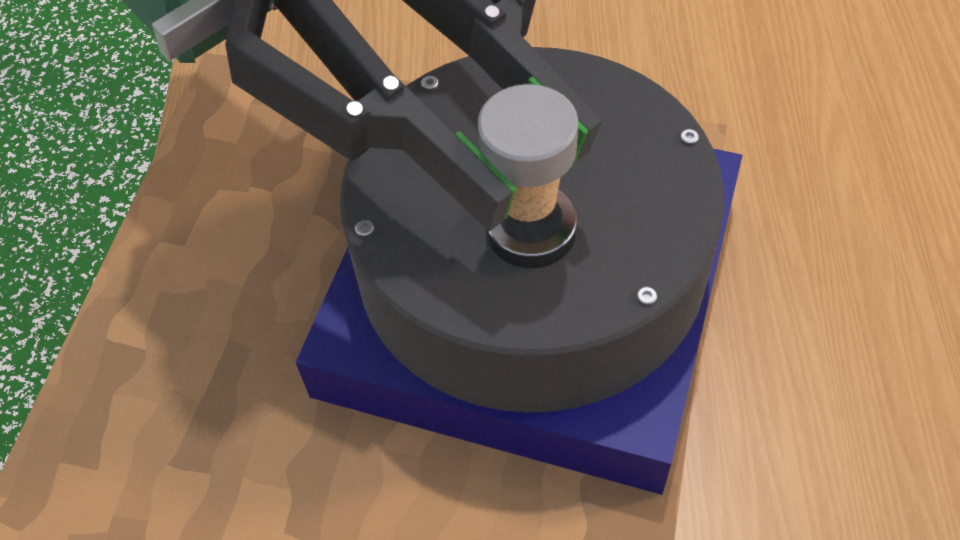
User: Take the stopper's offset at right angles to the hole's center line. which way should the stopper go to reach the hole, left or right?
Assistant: right

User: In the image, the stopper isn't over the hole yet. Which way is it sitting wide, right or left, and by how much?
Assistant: Left, 1.0 mm

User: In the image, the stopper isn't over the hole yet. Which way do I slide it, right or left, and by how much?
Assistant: Right, 1.0 mm

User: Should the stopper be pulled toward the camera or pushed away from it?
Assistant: pushed

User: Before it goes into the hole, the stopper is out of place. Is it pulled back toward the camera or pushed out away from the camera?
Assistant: Pulled back
